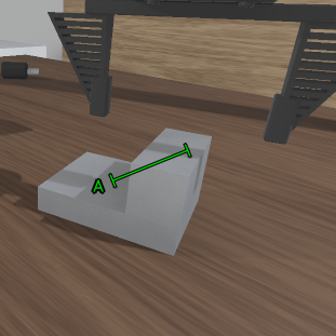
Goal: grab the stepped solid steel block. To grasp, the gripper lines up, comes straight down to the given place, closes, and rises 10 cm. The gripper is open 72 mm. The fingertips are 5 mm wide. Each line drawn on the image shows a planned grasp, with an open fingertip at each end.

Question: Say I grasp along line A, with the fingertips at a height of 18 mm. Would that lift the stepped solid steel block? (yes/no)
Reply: no
